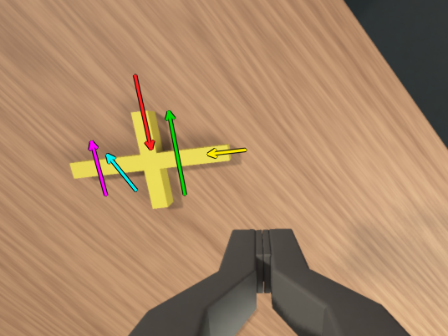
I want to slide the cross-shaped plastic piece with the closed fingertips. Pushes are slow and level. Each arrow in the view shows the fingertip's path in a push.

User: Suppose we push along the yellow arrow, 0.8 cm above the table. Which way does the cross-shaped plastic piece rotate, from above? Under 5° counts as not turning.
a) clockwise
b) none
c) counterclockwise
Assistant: b
